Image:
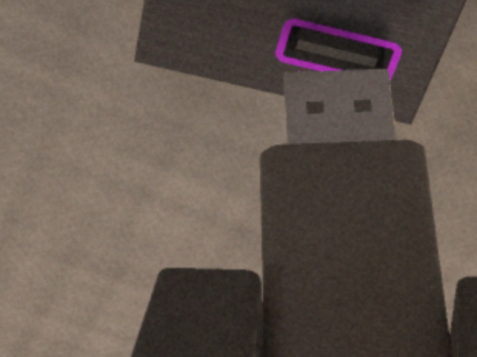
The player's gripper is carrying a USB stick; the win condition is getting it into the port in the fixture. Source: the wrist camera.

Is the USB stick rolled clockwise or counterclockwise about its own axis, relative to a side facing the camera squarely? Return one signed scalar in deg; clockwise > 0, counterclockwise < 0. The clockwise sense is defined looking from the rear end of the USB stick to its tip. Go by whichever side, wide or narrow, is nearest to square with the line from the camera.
3
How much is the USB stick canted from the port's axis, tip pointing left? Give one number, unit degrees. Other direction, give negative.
5
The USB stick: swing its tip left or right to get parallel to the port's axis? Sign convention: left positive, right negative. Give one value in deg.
-5
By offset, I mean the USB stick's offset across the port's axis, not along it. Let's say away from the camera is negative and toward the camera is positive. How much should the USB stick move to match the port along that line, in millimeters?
+0.7 mm
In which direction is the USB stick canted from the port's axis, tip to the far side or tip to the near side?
Near side
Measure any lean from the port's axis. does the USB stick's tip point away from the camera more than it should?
no
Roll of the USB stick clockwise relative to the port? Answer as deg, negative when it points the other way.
-15
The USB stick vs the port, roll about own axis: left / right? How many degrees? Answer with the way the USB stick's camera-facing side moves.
15° left
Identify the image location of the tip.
(336, 82)
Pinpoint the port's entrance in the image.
(338, 52)
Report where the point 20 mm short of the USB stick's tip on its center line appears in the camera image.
(346, 222)
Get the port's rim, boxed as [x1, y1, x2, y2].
[282, 24, 395, 79]
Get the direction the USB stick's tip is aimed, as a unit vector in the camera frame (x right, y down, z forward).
[-0.08, -0.83, 0.55]
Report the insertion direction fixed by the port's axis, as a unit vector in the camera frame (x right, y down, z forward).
[0.01, -0.78, 0.62]
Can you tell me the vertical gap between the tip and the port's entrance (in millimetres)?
4.5
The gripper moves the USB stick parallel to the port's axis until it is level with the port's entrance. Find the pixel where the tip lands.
(337, 57)
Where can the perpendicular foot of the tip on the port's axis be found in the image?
(337, 78)
